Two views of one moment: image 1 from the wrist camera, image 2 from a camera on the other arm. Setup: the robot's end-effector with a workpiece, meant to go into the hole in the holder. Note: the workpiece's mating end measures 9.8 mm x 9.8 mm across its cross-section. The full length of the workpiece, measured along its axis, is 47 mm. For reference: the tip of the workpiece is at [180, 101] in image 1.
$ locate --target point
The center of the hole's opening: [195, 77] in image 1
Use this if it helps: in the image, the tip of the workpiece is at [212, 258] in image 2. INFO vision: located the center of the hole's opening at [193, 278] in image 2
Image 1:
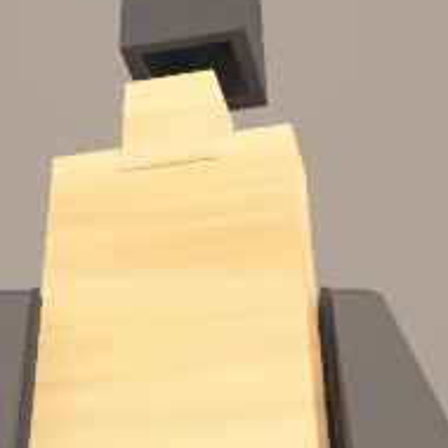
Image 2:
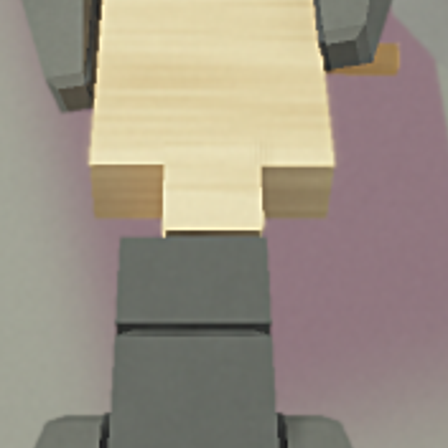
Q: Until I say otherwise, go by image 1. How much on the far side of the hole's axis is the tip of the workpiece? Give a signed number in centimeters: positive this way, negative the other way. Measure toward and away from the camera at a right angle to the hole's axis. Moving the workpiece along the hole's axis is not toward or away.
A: +0.09
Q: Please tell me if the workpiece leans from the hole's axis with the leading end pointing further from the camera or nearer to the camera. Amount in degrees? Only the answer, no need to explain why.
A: Nearer, 1°
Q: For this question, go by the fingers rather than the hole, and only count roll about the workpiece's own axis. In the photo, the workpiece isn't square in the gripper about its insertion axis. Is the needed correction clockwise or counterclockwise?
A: Clockwise
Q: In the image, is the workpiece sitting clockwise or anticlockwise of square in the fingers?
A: anticlockwise
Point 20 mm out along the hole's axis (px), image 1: [197, 234]
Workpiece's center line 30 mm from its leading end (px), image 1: [180, 362]
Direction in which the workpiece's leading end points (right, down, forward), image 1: [-0.01, -0.74, 0.67]
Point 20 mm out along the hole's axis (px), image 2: [193, 125]
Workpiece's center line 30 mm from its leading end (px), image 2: [209, 48]
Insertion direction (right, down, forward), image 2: [0.00, 0.71, -0.71]
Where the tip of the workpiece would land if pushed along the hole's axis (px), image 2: [212, 280]
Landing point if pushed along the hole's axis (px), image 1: [180, 82]
